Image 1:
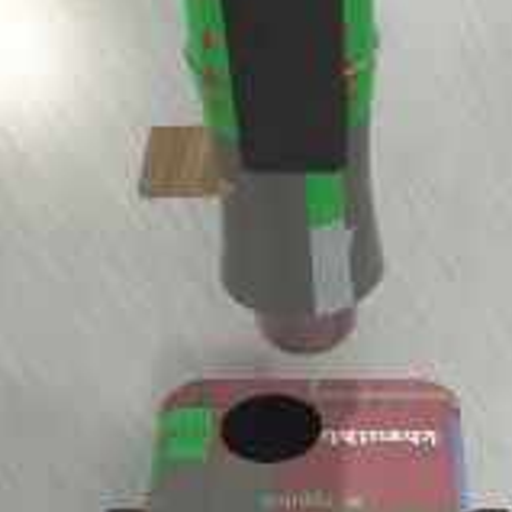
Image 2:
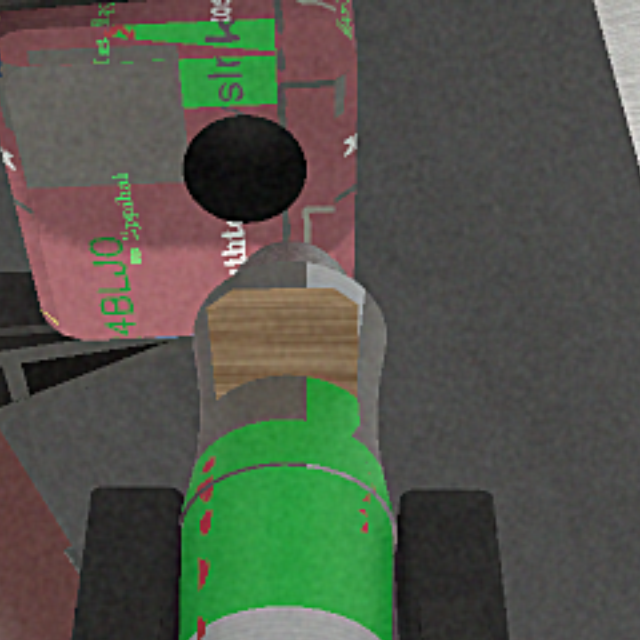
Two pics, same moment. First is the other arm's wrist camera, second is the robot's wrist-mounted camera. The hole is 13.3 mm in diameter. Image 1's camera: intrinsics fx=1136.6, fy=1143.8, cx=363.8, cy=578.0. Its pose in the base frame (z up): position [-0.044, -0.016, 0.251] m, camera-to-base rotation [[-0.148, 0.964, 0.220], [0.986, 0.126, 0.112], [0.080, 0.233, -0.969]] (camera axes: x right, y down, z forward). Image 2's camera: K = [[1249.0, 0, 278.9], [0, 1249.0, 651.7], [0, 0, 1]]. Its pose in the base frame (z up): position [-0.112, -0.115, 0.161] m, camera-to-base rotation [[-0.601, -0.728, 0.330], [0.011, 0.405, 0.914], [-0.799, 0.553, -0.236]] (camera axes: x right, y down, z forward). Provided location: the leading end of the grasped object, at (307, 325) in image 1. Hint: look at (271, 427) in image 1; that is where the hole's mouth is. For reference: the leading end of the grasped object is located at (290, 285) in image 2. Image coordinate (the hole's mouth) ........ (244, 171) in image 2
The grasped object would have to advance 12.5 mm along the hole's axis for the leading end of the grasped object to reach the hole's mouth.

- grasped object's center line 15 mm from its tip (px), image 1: (297, 217)
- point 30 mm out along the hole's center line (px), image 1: (254, 217)
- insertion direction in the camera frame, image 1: [0.00, 0.66, 0.75]
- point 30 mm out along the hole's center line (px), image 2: (245, 370)
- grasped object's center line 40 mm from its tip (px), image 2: (286, 586)
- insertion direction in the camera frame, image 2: [-0.02, -0.83, 0.55]
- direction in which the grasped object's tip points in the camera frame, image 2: [0.01, -0.82, 0.58]
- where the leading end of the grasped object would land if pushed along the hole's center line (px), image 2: (287, 209)
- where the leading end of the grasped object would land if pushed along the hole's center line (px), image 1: (311, 404)
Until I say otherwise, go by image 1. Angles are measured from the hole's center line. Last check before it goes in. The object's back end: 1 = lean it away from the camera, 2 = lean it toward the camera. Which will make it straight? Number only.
1
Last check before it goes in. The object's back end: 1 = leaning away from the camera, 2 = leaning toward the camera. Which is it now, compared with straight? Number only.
2
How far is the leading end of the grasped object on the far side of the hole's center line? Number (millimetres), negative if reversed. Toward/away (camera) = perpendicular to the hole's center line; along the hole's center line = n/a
4
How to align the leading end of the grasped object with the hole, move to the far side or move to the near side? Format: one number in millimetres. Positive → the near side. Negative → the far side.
4
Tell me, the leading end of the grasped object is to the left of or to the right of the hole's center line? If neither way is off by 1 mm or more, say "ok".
right
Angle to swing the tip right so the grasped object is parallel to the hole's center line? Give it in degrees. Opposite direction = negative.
-2
